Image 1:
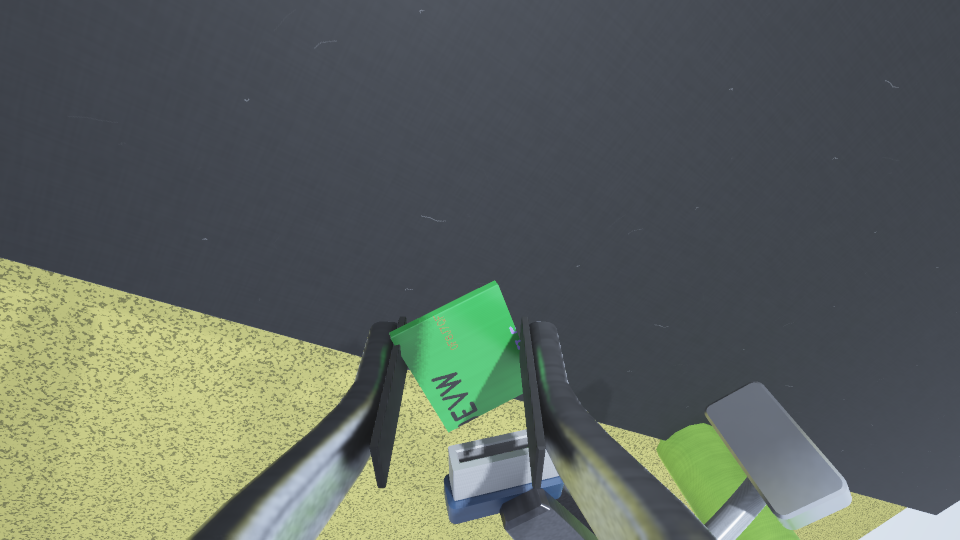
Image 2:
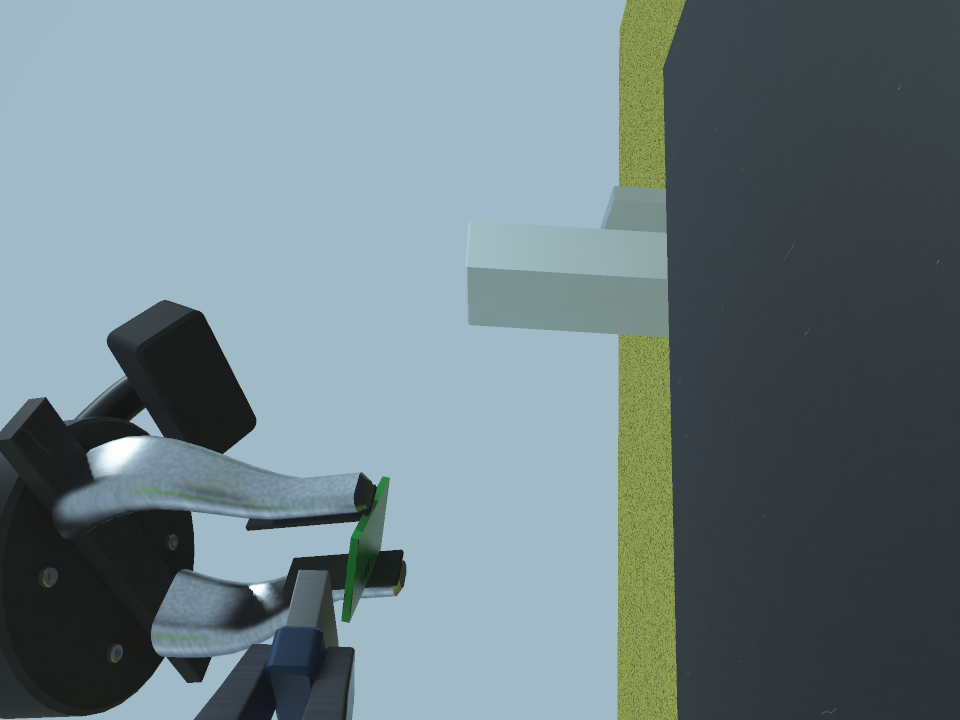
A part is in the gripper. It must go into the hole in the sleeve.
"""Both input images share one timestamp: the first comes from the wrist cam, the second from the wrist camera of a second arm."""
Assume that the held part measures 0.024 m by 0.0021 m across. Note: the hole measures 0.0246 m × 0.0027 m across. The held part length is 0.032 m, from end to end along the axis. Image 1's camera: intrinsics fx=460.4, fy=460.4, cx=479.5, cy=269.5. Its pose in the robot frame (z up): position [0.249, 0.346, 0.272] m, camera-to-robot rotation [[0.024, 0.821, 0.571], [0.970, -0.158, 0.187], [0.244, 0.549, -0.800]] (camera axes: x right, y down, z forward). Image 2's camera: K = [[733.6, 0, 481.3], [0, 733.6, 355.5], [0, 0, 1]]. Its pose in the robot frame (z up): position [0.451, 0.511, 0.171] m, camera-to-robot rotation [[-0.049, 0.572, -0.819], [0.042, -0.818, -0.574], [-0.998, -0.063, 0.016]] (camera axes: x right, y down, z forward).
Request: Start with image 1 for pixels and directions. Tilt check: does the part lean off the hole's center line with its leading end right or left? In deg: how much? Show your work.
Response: Leading end at [492, 406]
30 mm back along its center line: [447, 315]
If it were straight, that would be at [497, 312]
The difference has a component of 50.6 px left
At about 4.92 px/mm, that's 50.6 / 4.92 = 10.3 mm
Its back end leans asin(10.3 / 30) = 20° that way, so its leading end points right
=> right, 20°
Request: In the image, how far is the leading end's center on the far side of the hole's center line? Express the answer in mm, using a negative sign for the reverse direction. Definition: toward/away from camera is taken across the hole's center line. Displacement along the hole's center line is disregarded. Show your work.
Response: Image 1: leading end at [492, 406], hole at [507, 445]
Image 2: leading end at [349, 581], hole at [319, 609]
Let g be the gap along the axis, d the offset away from image 1's camera, and s the offset to the right in image 1
s ≈ -4.3 mm
In image 1 it looks 8.4 mm out along the axis: 0.54 g + 0.84 d + 0.03 s = 8.4
In image 2 it looks 7.2 mm out along the axis: 0.84 g + 0.29 d + 0.46 s = 7.2
Solving: g = 9.5 mm, d = 4.0 mm
=> 4.0
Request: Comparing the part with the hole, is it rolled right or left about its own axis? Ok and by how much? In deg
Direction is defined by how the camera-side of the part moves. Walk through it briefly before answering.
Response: Across its leading end, its midline runs from [447, 429] to [536, 383]
Matched to the hole, that would run from [446, 426] to [538, 386]
So it's rolled about 5° right
=> right, 5°
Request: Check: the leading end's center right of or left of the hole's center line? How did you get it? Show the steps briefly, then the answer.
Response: Leading end at [492, 406], hole at [507, 445]
Gap along the axis ≈ 9.6 mm
Pushed straight in, it lands at [491, 430]
Its miss has a component of 17.3 px left
Scale that way ≈ 4.04 px/mm
Offset = 17.3 / 4.04 = 4.3 mm
=> left
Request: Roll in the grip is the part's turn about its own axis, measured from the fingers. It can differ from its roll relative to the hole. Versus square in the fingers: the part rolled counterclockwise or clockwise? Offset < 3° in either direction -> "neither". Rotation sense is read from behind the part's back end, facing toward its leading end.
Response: counterclockwise
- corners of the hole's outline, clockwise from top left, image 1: [457, 451], [552, 430], [556, 440], [459, 461]
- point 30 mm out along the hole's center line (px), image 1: [515, 361]
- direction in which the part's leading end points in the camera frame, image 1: [0.33, 0.78, 0.54]
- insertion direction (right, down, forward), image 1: [-0.02, 0.80, 0.60]
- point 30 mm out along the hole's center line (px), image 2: [341, 508]
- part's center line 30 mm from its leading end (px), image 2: [380, 517]
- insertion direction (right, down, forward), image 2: [-0.01, 0.60, -0.80]
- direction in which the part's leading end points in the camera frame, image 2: [-0.11, 0.30, -0.95]
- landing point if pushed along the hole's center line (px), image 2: [343, 617]
